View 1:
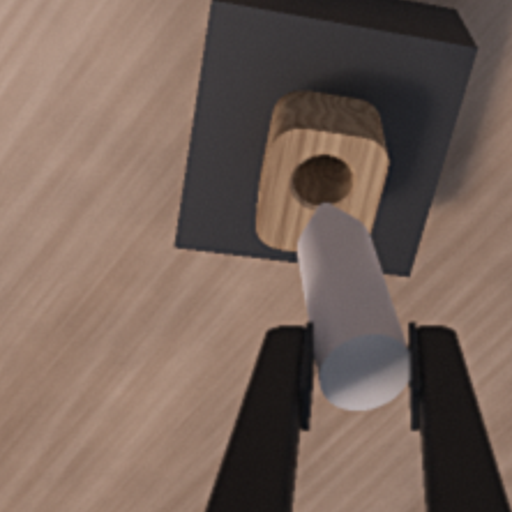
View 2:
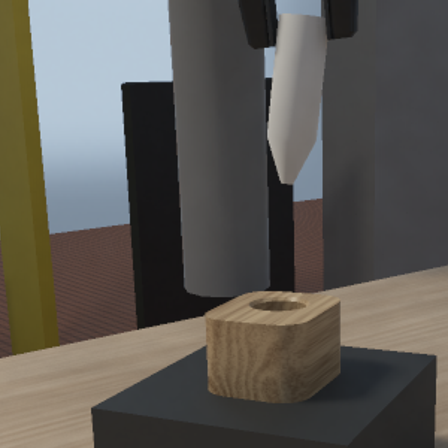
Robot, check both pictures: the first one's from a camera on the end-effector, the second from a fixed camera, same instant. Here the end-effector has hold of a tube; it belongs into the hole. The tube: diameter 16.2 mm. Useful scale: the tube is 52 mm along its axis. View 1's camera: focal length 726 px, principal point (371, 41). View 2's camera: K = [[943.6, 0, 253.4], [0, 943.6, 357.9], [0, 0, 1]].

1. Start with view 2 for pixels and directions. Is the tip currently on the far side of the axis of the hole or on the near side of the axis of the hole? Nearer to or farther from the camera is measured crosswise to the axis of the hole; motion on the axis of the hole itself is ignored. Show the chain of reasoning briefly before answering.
View 2: tip at (287, 183), hole at (279, 303)
View 1: tip at (325, 210), hole at (323, 182)
Let g be the gap along the axis, d the offset away from view 2's camera, and s the offset to the right in view 2
s ≈ 3.3 mm
In view 2 it looks 39.5 mm out along the axis: 0.97 g + 0.23 d = 39.5
In view 1 it looks 6.4 mm out along the axis: 0.55 g - 0.82 d - 0.16 s = 6.4
Solving: g = 36.9 mm, d = 16.3 mm
Answer: far side

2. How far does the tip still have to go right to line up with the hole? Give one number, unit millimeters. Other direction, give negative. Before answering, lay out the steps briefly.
Tip at (287, 183), hole at (279, 303)
Gap along the axis ≈ 36.8 mm
Pushed straight in, it lands at (289, 292)
Its miss has a component of 10.0 px right
Scale that way ≈ 3.0 px/mm
Offset = 10.0 / 3.0 = 3.3 mm
Answer: -3.3

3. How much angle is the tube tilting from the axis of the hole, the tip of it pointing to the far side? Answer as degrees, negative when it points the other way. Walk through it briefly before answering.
If it were straight, the tube would be seen about 84° from end-on
It's seen about 86° from end-on
Its rear end leans 86 - 84 = 2° to the far side, so its tip points to the near side
Answer: -2

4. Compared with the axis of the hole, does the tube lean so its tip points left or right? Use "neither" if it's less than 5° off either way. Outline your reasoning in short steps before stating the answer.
Tip at (287, 183)
50 mm back along its center line: (303, 24)
If it were straight, that would be at (284, 23)
The difference has a component of 19.4 px right
At about 3.17 px/mm, that's 19.4 / 3.17 = 6.1 mm
Its rear end leans asin(6.1 / 50) = 7° that way, so its tip points left
Answer: left

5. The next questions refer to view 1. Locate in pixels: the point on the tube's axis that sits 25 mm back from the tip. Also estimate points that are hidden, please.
(341, 275)

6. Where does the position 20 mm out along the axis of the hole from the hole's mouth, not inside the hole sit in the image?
(325, 224)

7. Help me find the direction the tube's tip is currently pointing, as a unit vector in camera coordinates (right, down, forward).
[-0.19, -0.32, 0.93]

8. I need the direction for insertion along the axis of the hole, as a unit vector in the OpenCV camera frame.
[-0.08, -0.38, 0.92]

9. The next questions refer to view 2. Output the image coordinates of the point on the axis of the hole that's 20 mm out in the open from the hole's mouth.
(277, 242)

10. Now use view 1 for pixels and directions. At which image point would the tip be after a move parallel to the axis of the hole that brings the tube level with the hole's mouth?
(322, 133)
